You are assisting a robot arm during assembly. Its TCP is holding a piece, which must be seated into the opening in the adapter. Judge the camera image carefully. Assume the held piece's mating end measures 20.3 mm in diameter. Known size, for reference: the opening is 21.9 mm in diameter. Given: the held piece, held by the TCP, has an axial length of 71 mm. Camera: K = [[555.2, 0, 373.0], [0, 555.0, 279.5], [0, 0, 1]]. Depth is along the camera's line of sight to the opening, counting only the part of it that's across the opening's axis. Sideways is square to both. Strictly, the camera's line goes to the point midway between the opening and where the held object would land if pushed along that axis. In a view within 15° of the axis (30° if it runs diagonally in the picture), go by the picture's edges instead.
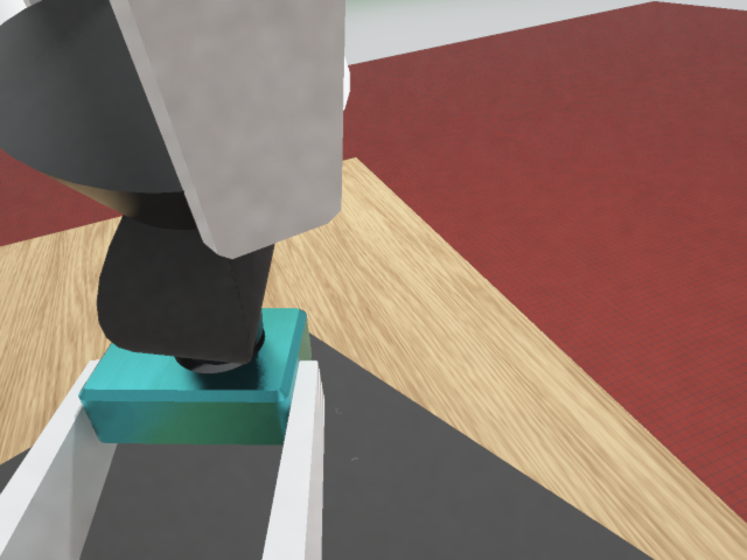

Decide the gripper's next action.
Tilt the piece's rear end 21° away from the camera, pivoting on its tip. Shift the piece 1 mm left. Then push it straight in.

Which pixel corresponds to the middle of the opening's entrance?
(219, 341)

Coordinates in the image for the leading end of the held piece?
(220, 329)

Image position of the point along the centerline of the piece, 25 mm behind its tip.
(208, 265)

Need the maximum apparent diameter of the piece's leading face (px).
83 px

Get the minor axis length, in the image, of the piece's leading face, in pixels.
68 px

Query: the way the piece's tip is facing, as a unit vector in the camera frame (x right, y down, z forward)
[-0.13, 0.59, 0.80]

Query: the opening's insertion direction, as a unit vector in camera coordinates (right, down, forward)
[0.03, 0.82, 0.57]

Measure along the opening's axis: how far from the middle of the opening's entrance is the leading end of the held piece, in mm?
4 mm

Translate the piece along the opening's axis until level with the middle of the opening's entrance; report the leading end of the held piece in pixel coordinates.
(222, 340)

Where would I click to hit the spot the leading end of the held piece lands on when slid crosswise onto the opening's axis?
(217, 330)

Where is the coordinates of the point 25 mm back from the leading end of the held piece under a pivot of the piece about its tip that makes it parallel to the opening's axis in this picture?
(198, 239)
